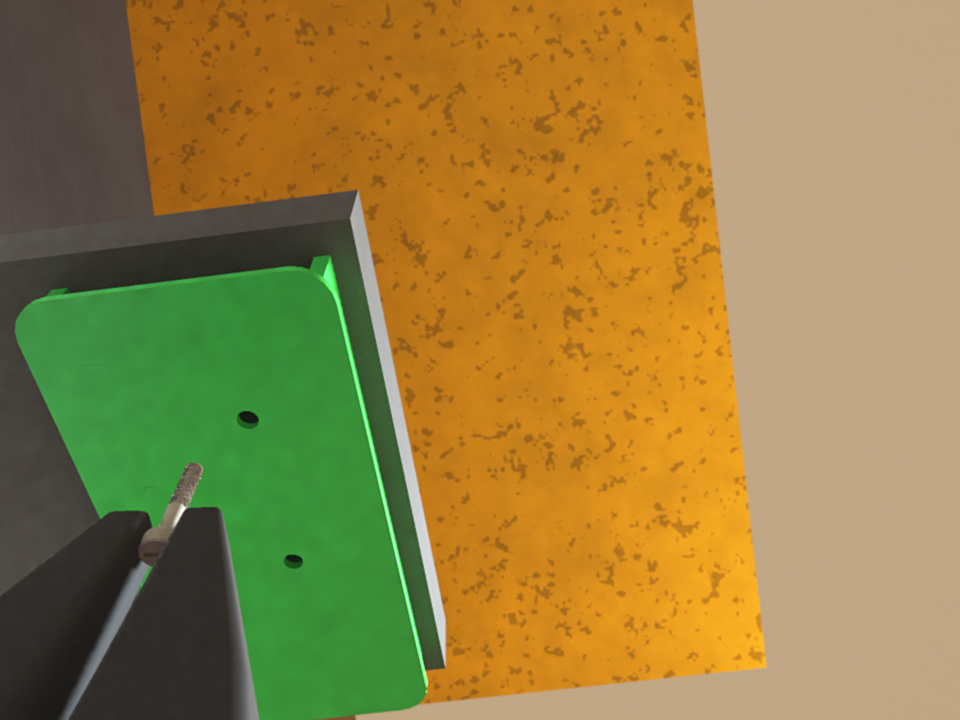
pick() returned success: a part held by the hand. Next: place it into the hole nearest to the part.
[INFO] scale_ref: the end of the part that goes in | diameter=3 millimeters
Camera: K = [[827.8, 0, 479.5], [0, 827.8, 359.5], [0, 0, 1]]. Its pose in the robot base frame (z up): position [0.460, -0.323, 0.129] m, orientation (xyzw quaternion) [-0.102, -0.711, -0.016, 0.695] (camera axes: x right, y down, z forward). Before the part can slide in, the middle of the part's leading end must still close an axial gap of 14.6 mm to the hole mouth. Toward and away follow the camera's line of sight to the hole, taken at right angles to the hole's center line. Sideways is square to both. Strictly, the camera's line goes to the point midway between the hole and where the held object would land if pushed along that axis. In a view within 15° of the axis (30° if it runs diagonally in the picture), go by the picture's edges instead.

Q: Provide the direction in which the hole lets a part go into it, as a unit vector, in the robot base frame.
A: [-0.93, -0.36, 0.00]

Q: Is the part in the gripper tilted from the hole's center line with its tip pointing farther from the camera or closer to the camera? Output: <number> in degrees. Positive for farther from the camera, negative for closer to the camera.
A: 3

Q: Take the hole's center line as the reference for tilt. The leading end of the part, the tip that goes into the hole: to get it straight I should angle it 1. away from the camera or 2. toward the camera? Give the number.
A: 2

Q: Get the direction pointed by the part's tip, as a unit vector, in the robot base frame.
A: [-0.95, -0.32, -0.02]

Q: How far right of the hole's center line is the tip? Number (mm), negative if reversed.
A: -5

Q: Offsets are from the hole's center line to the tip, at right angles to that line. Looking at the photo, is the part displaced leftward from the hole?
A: Yes

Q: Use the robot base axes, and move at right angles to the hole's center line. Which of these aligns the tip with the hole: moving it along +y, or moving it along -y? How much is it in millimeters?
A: 1 mm +y

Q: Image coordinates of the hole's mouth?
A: (247, 419)

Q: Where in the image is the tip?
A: (194, 469)

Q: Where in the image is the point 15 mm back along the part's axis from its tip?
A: (169, 526)

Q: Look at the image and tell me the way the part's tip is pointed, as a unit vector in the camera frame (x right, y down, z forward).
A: [-0.05, -0.47, 0.88]

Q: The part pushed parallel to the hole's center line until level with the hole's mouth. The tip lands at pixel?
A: (215, 419)
